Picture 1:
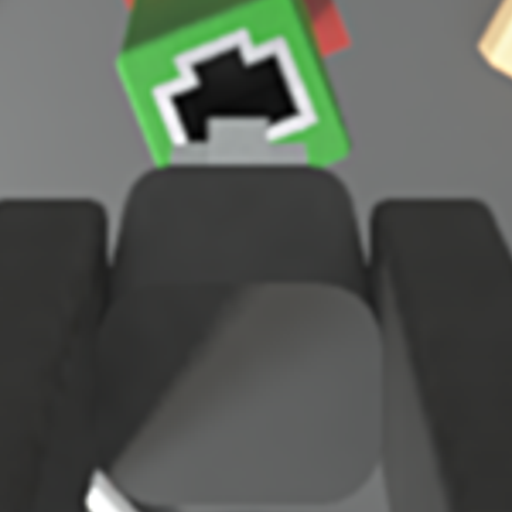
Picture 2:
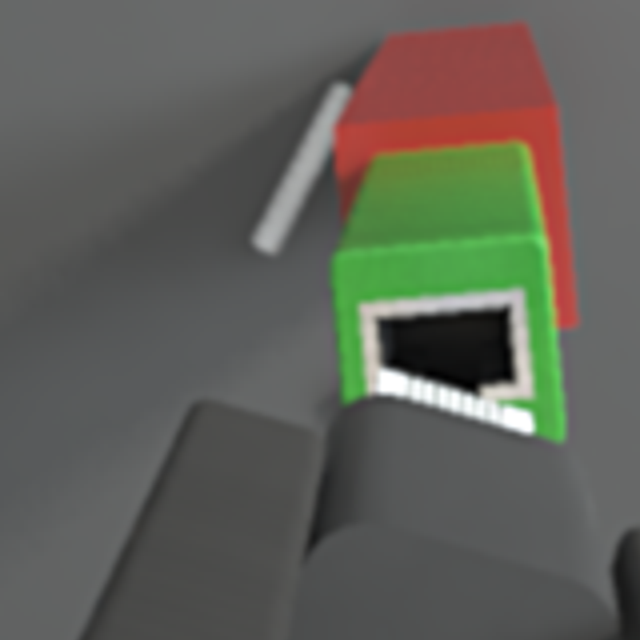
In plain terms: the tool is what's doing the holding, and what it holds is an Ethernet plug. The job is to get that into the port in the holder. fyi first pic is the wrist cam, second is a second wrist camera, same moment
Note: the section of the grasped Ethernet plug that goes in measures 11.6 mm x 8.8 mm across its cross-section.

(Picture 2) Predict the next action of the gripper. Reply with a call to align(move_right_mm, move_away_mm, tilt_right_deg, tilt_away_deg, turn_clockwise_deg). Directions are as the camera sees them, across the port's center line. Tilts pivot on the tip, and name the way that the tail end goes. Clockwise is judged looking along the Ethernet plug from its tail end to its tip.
align(-0.1, 0.0, -1, 0, -22)
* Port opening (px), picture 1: (234, 105)
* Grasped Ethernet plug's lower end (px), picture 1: (238, 180)
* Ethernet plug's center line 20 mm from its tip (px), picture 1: (238, 278)
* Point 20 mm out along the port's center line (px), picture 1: (239, 173)
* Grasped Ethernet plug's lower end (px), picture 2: (442, 433)
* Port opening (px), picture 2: (446, 350)
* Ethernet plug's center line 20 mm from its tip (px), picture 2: (443, 545)
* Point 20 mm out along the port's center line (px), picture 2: (441, 427)
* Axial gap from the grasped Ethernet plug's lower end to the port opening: 21 mm
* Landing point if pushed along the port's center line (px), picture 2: (448, 350)
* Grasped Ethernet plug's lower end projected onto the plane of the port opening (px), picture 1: (233, 106)
